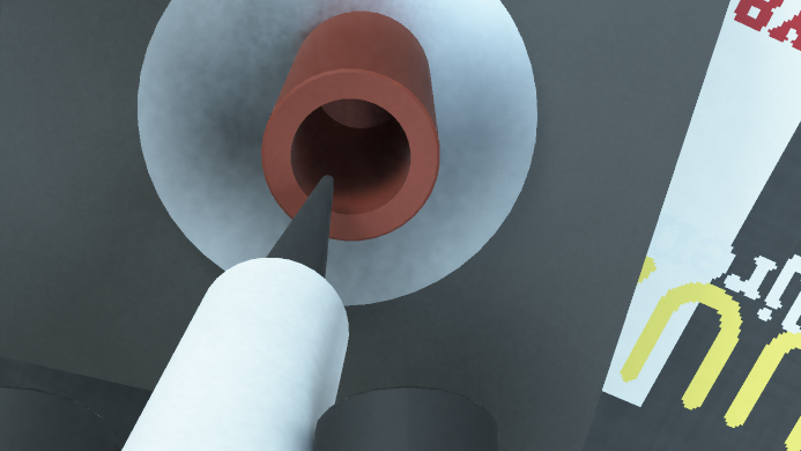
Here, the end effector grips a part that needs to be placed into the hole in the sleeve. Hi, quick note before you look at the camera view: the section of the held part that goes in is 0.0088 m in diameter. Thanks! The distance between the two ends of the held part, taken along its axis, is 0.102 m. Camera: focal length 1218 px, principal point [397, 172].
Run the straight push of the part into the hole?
Not yet. Swing the part's tail end 3° right, pivoting on its leading end. Move the part 2.5 mm right and 3.7 mm closer to the camera. Then guide it straight in.

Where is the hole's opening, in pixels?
[350, 157]

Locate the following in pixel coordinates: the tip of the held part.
[327, 181]

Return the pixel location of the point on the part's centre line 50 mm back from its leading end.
[270, 336]

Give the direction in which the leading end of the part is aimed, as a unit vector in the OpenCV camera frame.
[0.05, -0.28, 0.96]

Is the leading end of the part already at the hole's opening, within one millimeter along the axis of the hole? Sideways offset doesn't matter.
Yes

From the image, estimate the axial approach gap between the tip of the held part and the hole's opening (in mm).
0.2 mm

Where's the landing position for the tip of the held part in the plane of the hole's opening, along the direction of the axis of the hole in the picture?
[327, 181]
